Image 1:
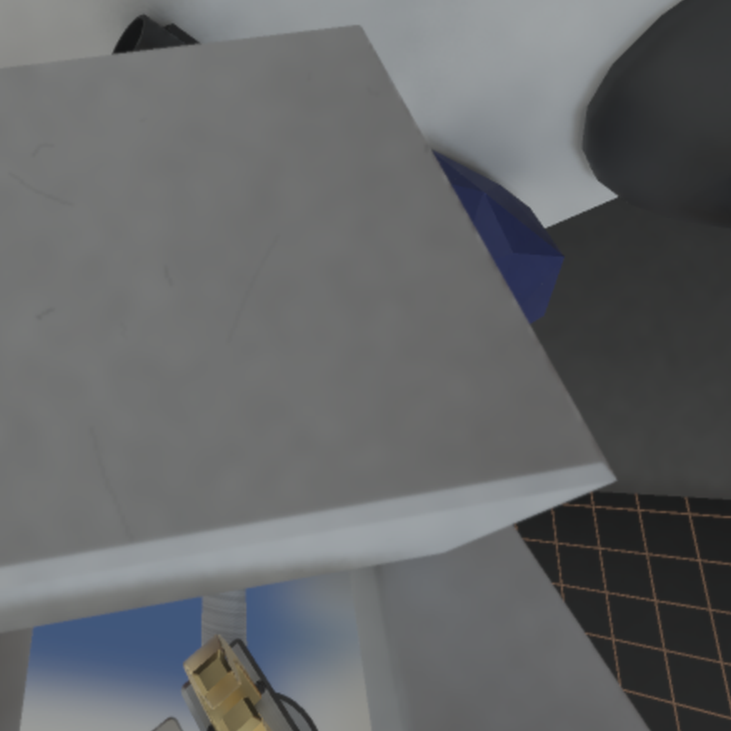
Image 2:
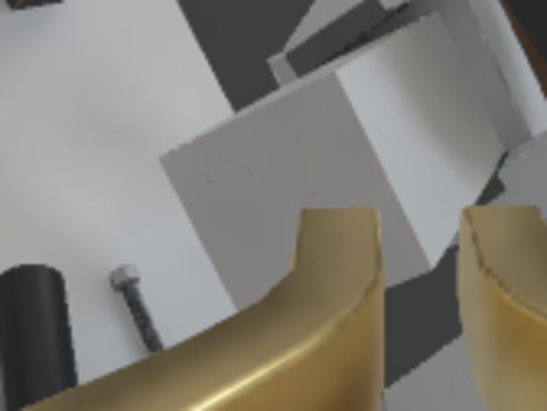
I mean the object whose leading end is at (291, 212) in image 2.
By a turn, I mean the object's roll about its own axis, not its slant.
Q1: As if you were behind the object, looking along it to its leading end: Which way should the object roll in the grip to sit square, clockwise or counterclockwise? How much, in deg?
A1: Clockwise, 9 degrees
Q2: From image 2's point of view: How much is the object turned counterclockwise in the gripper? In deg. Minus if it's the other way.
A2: -9
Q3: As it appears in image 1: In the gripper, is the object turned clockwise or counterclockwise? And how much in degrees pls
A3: Counterclockwise, 9 degrees
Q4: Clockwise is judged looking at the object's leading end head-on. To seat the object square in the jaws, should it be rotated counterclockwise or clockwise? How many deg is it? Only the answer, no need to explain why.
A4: Counterclockwise, 9 degrees
